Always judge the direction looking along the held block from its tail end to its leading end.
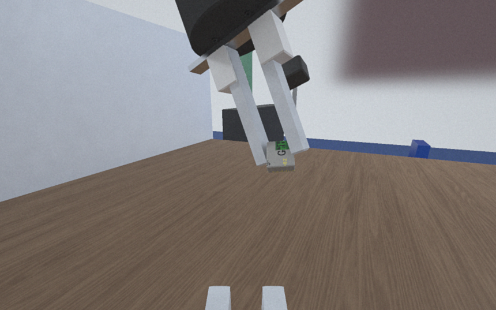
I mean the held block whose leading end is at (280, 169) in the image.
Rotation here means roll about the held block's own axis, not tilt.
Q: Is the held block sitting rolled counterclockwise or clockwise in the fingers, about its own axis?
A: Counterclockwise
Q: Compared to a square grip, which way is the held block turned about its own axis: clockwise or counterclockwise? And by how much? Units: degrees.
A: Counterclockwise, 26°
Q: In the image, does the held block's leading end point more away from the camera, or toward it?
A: Toward
